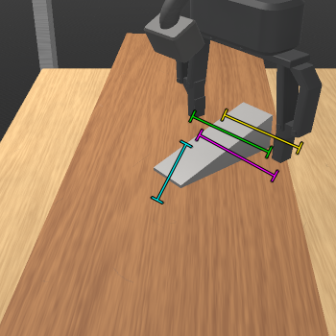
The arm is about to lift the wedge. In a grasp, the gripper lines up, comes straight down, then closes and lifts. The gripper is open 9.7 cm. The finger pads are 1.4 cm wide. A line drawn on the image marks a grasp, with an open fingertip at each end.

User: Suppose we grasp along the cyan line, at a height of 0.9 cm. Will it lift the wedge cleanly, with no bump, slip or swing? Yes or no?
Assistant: No
